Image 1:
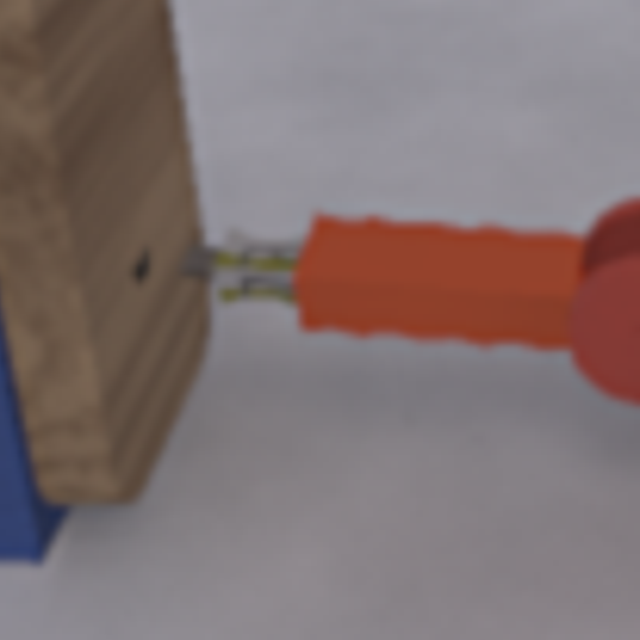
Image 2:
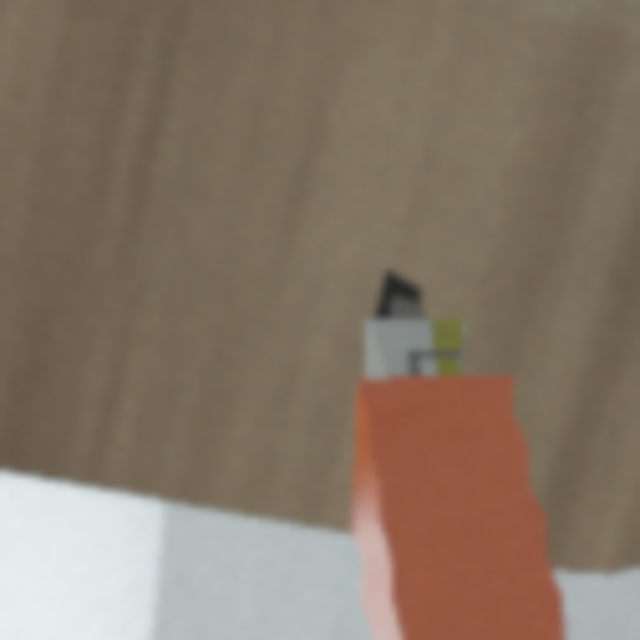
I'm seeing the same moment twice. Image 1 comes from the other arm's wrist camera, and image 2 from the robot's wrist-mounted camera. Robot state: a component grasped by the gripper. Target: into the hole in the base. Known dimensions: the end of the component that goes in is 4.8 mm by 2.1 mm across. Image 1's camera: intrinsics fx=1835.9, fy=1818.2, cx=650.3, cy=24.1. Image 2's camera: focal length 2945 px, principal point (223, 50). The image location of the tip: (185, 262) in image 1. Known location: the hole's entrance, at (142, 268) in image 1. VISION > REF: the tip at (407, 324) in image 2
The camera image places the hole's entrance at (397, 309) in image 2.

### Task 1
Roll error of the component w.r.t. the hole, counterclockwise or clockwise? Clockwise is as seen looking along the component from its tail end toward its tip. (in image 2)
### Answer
Counterclockwise

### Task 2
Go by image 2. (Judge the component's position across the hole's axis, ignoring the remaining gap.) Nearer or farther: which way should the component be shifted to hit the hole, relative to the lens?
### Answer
Farther

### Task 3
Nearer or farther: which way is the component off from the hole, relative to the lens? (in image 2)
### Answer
Nearer

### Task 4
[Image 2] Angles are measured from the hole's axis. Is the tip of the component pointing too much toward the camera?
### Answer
Yes

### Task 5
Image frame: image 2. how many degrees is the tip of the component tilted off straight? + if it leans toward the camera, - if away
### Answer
+3°
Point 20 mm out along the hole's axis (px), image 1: (300, 271)
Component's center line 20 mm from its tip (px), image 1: (342, 274)
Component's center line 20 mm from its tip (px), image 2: (438, 492)
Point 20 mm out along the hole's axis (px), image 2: (417, 458)
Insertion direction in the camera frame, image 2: [-0.01, -0.40, 0.92]
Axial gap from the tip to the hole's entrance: 5.0 mm
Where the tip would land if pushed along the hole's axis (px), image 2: (402, 289)
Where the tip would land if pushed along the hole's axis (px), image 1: (146, 261)
